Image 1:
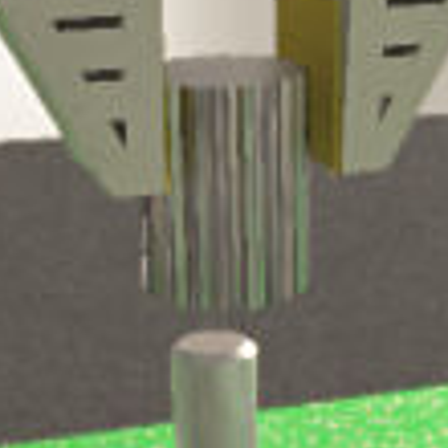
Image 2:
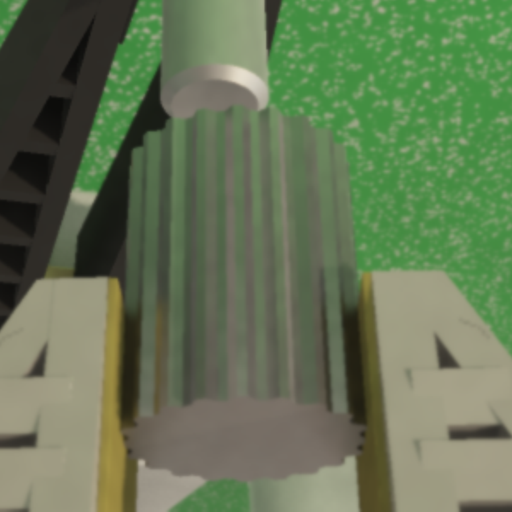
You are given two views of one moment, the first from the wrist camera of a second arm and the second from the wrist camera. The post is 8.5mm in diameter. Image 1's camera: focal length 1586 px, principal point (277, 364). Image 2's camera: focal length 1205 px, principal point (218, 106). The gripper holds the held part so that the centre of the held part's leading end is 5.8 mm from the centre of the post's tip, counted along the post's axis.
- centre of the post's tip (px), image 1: (212, 342)
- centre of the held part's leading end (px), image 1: (227, 283)
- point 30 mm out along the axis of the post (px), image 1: (201, 36)
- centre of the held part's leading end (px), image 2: (239, 166)
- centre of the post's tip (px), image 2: (214, 106)
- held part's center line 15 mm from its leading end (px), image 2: (242, 355)
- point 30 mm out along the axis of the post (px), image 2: (219, 489)
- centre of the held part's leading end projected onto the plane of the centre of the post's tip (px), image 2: (237, 104)
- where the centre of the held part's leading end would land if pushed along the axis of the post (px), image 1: (228, 339)
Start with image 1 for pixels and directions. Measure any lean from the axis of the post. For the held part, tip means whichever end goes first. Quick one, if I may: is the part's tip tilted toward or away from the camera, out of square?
Away
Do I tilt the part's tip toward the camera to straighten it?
Yes.
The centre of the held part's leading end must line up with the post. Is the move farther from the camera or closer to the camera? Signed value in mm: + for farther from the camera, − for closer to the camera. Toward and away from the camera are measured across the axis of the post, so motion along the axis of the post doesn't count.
-0.7
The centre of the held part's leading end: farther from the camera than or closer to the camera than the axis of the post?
farther
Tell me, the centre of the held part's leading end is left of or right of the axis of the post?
right
